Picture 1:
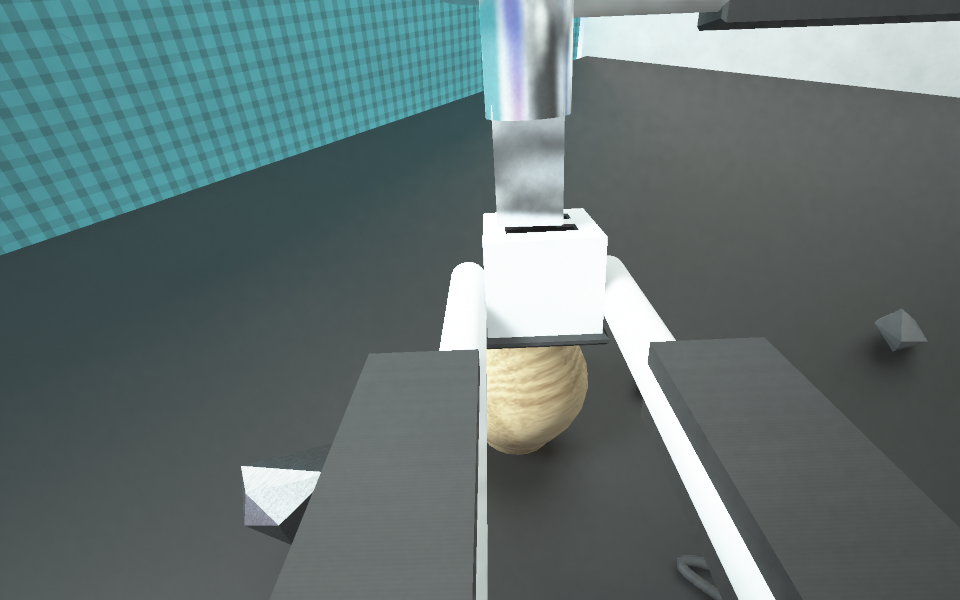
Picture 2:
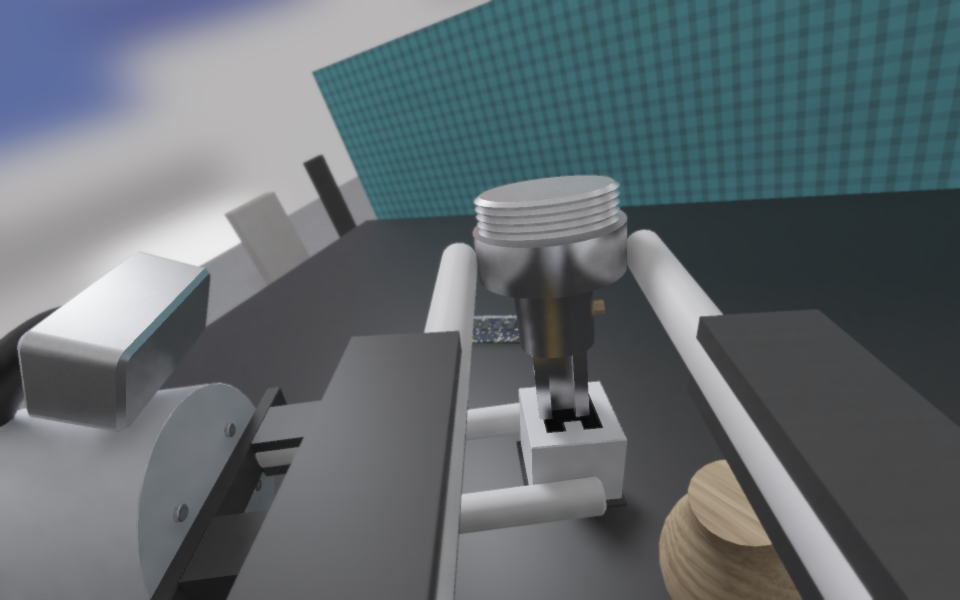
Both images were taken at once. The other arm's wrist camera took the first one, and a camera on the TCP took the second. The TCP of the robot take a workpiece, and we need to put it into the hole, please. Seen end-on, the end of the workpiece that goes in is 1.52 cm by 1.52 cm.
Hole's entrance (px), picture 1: (538, 222)
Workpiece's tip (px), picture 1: (530, 216)
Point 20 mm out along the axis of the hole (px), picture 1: (538, 139)
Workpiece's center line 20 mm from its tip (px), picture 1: (528, 131)
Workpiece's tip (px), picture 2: (561, 402)
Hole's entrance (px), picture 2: (568, 411)
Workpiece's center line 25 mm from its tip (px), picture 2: (556, 335)
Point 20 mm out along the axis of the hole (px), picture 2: (570, 359)
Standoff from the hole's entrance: 0.21 cm
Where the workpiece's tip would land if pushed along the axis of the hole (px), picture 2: (561, 407)
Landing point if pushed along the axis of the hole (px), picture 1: (530, 225)
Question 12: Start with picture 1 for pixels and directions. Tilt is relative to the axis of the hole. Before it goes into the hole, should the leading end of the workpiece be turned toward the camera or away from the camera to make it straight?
toward
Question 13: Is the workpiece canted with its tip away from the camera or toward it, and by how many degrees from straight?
Tip away from the camera, 4°
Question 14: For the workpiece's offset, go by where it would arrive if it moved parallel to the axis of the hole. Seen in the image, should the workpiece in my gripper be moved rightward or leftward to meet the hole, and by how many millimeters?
Rightward, 2.1 mm
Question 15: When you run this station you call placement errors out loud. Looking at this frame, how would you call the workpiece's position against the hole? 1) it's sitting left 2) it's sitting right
1
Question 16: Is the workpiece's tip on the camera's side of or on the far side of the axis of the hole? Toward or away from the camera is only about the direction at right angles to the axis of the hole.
Camera's side
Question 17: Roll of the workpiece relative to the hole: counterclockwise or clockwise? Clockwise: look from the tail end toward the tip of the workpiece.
Clockwise
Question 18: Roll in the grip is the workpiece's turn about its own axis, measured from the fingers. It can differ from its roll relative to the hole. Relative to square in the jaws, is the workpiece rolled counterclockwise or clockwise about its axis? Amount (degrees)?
0°
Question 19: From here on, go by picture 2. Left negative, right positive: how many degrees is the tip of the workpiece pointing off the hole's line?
4°
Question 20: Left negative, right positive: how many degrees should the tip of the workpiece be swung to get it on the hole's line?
-4°
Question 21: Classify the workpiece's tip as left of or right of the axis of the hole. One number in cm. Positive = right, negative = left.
-0.24
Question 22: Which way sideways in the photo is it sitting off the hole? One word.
left
